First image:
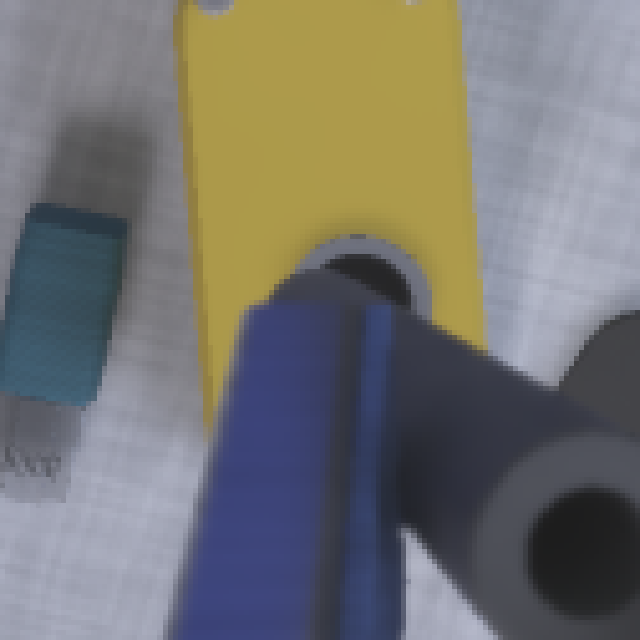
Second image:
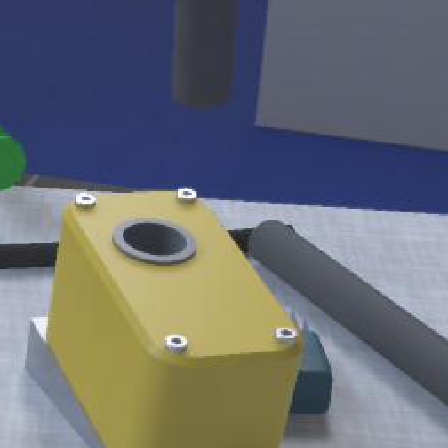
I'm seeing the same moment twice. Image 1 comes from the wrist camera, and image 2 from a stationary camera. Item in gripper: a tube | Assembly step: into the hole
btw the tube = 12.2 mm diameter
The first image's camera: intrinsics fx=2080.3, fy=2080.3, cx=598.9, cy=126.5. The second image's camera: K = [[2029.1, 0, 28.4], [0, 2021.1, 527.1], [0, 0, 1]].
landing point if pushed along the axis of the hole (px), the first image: [324, 297]

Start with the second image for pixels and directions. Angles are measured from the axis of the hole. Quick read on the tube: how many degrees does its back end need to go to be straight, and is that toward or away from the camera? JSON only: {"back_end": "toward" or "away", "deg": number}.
{"back_end": "away", "deg": 3}

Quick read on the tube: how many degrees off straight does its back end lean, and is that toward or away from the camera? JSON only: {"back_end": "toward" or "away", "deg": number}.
{"back_end": "toward", "deg": 3}
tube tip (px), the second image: [202, 93]

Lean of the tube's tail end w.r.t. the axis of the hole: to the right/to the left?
left

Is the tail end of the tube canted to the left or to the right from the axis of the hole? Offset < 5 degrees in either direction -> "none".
left
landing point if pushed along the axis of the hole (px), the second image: [174, 242]
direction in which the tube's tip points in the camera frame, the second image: [0.01, 0.76, 0.65]
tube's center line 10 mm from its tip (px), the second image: [204, 48]
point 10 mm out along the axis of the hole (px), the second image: [162, 197]
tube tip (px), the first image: [317, 327]
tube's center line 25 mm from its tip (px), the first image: [348, 352]
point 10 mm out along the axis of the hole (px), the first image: [357, 318]
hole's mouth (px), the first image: [357, 310]
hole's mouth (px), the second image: [154, 239]

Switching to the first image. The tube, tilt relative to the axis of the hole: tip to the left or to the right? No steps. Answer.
left
